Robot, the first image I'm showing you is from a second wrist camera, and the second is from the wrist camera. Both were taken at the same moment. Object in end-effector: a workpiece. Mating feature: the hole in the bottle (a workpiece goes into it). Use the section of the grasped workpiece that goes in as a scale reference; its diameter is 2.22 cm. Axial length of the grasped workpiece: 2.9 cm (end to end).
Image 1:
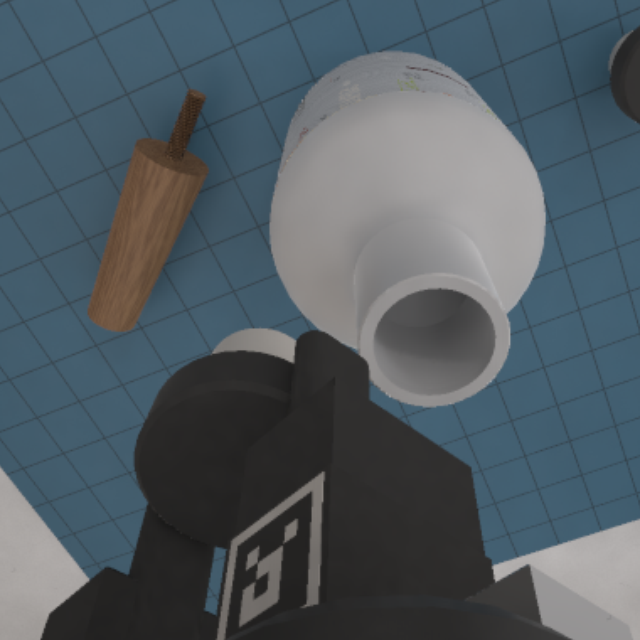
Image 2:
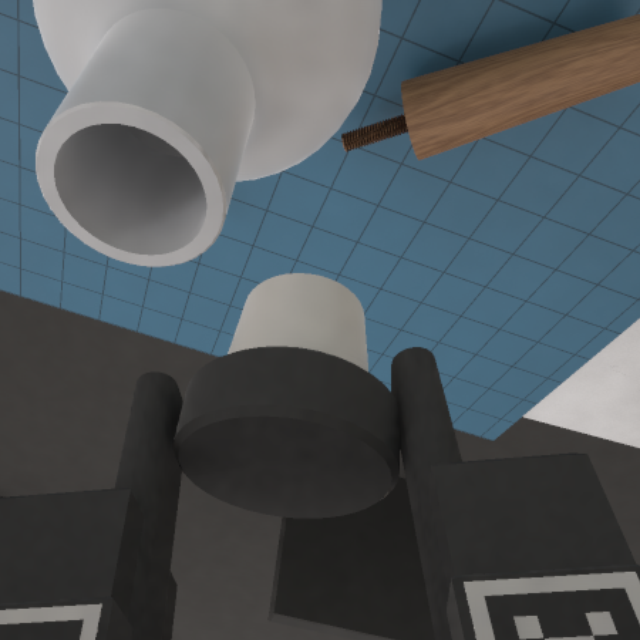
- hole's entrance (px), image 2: (130, 195)
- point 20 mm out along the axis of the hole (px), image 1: (449, 404)
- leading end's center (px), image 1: (261, 375)
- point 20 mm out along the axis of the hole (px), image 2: (89, 289)
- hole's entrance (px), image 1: (434, 343)
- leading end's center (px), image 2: (303, 316)
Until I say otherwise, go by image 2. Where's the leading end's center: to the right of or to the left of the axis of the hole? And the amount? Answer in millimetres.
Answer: 30.5 mm right
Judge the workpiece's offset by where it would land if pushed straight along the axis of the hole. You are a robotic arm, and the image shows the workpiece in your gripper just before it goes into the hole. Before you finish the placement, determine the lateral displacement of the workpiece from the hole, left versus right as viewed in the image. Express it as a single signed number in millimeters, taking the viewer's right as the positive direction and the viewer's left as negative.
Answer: +30.5 mm
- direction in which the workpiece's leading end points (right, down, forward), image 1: [0.01, -0.42, 0.91]
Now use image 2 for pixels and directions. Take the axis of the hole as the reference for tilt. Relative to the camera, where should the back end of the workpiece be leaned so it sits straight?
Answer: Toward the camera
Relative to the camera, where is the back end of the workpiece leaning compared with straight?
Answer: Away from the camera
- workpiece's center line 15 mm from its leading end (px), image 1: (250, 422)
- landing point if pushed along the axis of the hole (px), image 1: (263, 363)
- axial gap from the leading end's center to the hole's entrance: 4.2 mm
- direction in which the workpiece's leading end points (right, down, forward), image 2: [0.13, -0.81, 0.57]
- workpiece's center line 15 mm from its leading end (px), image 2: (294, 392)
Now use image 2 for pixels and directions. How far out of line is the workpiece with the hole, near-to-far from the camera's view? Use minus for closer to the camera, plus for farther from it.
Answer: +10.1 mm
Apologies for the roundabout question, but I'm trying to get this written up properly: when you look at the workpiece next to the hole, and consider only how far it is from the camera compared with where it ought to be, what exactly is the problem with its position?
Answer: It's too far from the camera
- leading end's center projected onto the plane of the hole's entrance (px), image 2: (306, 298)
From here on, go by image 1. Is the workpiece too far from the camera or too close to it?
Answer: Too far from the camera, by 2.9 mm.
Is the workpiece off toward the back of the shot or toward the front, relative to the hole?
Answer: Toward the back
